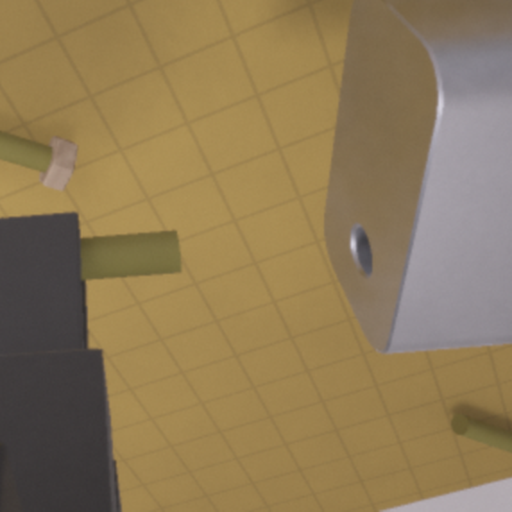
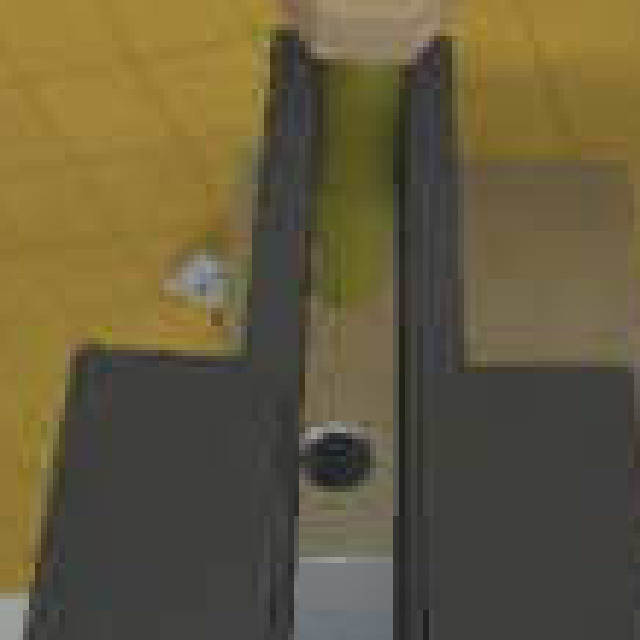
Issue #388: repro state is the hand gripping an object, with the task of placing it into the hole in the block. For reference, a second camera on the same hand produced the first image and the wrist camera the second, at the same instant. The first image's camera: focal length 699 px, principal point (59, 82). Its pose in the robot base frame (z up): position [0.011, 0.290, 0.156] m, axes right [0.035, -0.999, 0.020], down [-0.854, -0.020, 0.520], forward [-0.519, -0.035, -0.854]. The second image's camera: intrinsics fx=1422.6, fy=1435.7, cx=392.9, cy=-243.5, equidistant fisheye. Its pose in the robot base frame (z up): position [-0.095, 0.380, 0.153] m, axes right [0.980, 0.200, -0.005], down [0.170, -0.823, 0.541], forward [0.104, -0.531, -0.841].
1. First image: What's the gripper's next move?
Move the object 2.5 mm toward the bottom of the picture and 2.3 mm to the near side. Then push it straight in.
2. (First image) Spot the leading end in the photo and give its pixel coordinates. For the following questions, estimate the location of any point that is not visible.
(178, 251)
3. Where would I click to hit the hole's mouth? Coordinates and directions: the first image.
(361, 250)
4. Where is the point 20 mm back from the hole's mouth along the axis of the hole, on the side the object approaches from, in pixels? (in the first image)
(241, 260)
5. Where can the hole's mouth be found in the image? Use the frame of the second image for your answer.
(337, 458)
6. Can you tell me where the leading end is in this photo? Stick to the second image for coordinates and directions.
(350, 283)
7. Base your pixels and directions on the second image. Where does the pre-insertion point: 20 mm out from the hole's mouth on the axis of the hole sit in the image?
(344, 365)
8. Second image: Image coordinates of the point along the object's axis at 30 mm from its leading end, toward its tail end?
(362, 68)
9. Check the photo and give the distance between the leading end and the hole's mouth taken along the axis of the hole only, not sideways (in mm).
30.1 mm
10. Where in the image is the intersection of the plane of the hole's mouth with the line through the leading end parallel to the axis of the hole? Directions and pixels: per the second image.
(338, 433)
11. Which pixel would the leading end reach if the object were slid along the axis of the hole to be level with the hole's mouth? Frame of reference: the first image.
(353, 236)
